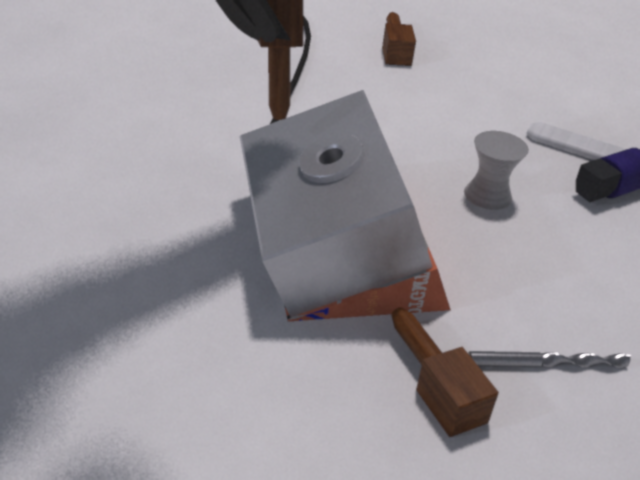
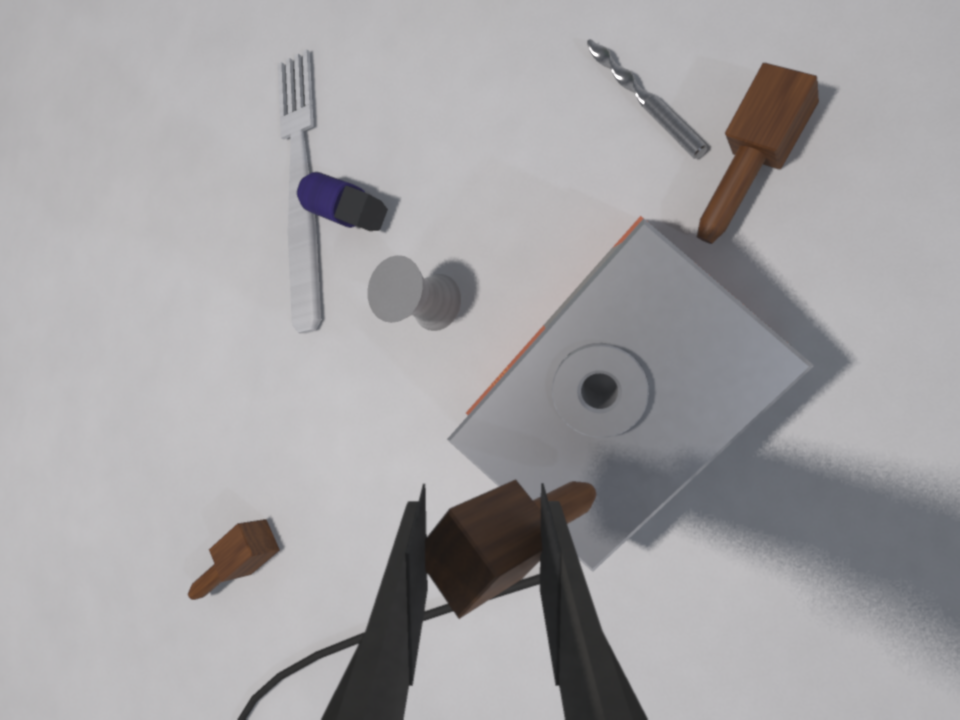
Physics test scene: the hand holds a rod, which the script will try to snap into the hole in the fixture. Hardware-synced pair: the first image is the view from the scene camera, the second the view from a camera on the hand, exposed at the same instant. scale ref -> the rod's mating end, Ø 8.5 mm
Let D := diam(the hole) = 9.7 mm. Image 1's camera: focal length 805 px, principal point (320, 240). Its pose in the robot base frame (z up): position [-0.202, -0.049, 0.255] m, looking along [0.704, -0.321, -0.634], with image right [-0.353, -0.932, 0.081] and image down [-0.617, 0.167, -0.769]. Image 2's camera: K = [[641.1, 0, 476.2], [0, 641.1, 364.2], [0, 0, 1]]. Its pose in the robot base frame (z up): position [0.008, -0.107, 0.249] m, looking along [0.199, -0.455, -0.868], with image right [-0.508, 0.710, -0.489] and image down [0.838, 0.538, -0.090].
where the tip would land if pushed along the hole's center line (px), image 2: (589, 477)
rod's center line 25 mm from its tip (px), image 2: (530, 523)
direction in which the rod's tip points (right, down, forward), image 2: [0.64, -0.13, 0.76]
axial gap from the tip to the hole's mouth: 11 mm
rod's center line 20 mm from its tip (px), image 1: (279, 66)
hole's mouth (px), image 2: (599, 392)
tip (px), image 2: (587, 492)
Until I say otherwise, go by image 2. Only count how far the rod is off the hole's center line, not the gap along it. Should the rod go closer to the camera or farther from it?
Closer
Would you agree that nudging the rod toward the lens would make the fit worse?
No
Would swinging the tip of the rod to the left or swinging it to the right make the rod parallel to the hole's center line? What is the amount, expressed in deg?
27° left
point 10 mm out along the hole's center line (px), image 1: (322, 133)
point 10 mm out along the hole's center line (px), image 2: (597, 400)
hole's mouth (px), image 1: (330, 154)
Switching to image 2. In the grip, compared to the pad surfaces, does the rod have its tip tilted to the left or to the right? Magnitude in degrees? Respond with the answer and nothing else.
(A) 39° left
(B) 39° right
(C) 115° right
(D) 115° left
B
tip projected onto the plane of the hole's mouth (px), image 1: (288, 139)
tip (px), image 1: (279, 118)
